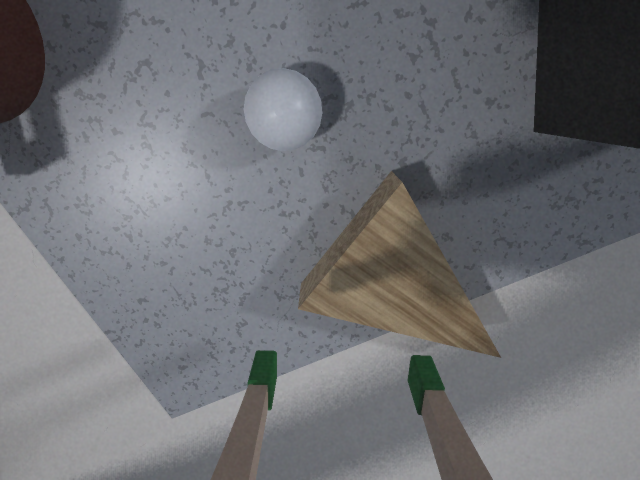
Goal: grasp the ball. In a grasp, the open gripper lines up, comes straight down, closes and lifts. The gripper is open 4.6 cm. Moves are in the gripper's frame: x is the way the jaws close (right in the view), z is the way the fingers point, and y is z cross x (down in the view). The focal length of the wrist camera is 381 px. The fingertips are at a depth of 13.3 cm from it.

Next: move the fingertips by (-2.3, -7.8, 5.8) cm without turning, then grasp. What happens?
It's held firmly, and lifts cleanly.

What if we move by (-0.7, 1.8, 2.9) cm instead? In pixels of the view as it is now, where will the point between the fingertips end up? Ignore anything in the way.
(320, 355)

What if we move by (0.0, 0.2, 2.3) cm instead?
(340, 331)

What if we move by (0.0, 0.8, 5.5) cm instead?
(336, 304)

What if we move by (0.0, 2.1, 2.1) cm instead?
(338, 374)
